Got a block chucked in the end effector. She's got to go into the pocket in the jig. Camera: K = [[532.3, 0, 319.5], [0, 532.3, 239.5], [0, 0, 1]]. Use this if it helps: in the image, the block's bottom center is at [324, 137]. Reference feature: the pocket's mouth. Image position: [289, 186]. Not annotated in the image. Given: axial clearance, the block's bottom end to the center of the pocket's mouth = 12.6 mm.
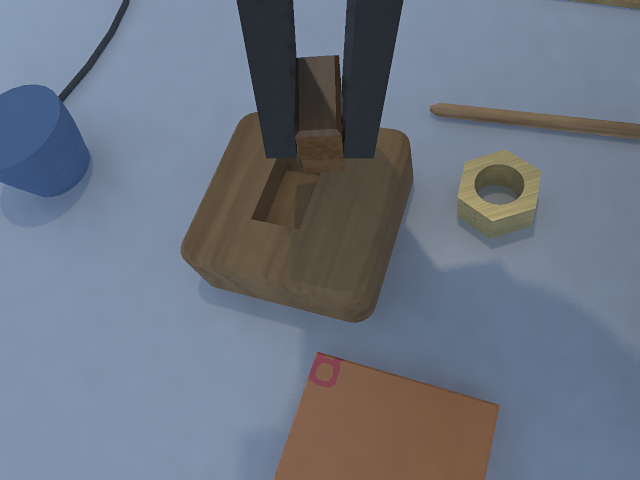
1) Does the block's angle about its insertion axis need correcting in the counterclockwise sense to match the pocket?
No.

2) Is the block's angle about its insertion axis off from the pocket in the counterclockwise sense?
Yes.

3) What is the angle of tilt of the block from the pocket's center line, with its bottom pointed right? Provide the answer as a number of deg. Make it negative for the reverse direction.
-3.1

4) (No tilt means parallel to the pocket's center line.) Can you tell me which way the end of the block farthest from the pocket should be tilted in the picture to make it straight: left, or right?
Left

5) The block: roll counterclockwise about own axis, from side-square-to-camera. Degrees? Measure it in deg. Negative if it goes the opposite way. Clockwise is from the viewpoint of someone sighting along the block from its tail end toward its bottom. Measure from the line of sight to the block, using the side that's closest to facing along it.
-7.1

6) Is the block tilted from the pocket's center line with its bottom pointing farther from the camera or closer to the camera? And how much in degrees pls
farther, 14.0°

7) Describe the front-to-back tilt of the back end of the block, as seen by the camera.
Leaning toward the camera
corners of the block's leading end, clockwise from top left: [308, 107], [338, 105], [340, 168], [309, 170]
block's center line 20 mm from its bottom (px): [317, 95]
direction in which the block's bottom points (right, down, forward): [0.08, 0.26, 0.96]
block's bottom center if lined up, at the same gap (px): [276, 159]
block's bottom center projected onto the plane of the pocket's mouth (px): [333, 166]
